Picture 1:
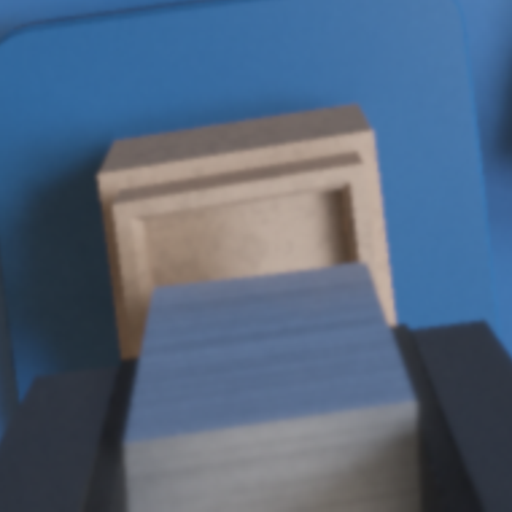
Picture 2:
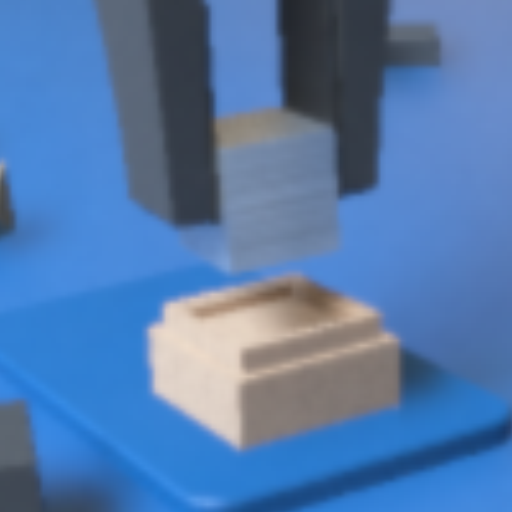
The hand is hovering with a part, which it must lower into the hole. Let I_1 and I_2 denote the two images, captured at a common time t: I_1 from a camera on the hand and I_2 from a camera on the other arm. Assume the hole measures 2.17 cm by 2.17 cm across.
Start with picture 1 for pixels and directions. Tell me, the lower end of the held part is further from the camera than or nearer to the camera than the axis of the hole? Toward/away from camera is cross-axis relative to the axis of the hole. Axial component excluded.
further

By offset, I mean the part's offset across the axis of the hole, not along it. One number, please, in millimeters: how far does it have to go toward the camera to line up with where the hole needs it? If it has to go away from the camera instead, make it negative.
+1 mm

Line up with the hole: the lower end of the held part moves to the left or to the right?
left

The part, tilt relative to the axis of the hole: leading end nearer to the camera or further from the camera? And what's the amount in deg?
nearer, 1°

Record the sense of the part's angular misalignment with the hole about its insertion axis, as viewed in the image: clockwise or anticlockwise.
clockwise

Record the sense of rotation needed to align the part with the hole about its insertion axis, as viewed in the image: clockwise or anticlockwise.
anticlockwise
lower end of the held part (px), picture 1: (268,378)
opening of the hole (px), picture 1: (255,306)
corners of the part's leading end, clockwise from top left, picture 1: (153,287), (366,261), (377,465), (166,498)
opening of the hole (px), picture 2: (270,309)
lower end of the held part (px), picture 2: (258,247)
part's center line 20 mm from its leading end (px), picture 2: (250,131)
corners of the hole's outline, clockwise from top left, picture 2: (183,305), (292,279), (359,312), (246,342)
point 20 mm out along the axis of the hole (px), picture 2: (264,195)
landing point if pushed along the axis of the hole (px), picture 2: (262,307)
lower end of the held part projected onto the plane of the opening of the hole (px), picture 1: (264,318)

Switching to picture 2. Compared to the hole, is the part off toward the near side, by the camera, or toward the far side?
Toward the far side, 1 mm.

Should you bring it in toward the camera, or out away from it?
In toward the camera
